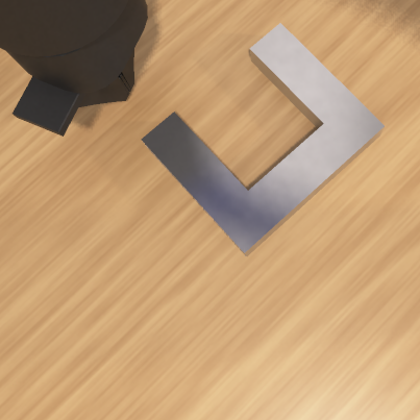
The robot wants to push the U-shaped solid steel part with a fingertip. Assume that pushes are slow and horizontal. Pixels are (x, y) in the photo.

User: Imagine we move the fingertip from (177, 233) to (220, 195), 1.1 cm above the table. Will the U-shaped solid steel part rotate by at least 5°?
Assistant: No
